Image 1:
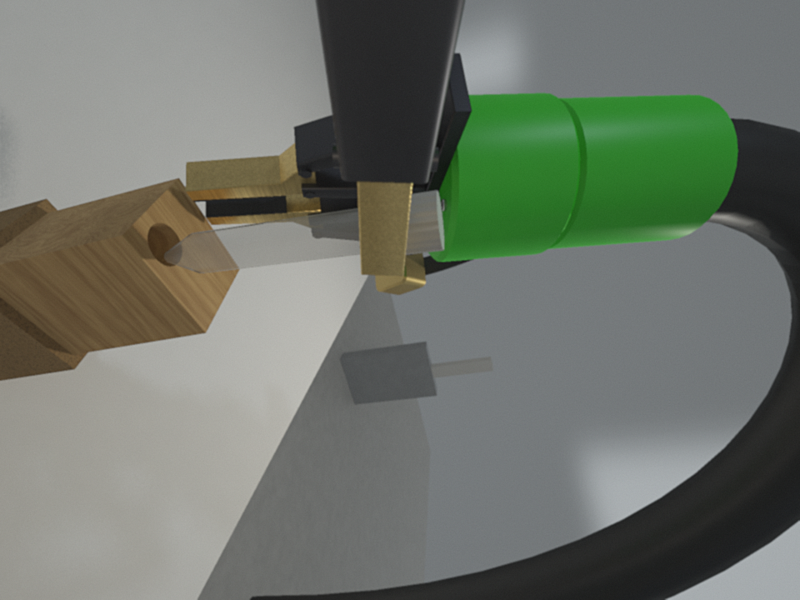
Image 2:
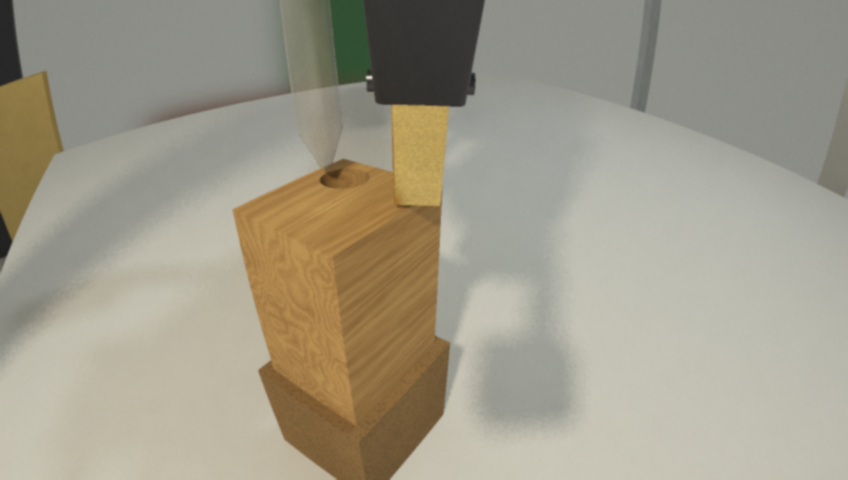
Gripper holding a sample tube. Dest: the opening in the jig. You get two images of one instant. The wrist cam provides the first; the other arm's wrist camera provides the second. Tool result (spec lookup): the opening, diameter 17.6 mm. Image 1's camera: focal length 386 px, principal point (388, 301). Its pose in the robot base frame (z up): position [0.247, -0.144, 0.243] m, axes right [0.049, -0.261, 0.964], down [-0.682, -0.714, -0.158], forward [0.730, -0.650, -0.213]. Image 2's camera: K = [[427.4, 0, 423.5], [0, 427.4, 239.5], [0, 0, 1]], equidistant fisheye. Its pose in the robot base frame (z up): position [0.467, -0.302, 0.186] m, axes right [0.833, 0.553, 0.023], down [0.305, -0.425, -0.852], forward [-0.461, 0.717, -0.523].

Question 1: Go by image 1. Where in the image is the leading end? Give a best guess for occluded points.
(168, 257)
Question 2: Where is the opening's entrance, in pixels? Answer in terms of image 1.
(165, 244)
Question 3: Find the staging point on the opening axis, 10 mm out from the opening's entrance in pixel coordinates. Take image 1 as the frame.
(187, 240)
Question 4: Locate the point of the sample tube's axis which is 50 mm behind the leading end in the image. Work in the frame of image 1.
(285, 241)
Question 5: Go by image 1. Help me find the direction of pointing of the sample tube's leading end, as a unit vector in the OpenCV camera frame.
[-0.97, 0.09, 0.23]
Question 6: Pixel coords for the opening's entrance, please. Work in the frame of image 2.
(344, 178)
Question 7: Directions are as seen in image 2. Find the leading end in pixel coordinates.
(326, 167)
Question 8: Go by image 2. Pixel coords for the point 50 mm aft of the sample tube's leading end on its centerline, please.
(307, 23)
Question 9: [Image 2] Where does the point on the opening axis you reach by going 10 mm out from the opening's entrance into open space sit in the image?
(343, 150)
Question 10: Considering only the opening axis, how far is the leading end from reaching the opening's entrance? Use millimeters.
3.3 mm
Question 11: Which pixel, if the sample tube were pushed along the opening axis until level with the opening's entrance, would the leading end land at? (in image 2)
(327, 175)
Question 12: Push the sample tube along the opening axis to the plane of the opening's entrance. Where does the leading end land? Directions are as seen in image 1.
(161, 258)
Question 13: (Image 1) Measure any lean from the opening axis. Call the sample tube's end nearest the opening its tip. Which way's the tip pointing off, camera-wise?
Away from the camera.
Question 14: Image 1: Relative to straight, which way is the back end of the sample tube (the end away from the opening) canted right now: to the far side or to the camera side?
Camera side
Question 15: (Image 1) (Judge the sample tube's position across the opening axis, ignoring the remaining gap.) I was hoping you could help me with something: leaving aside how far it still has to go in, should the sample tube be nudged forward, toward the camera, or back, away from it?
back
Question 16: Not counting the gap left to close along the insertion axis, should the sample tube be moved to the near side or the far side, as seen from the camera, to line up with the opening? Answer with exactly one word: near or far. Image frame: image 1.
far
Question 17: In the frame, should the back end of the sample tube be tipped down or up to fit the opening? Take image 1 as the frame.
up
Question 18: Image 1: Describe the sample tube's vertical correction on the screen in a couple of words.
Move it up
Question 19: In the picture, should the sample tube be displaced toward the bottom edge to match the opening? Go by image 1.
No
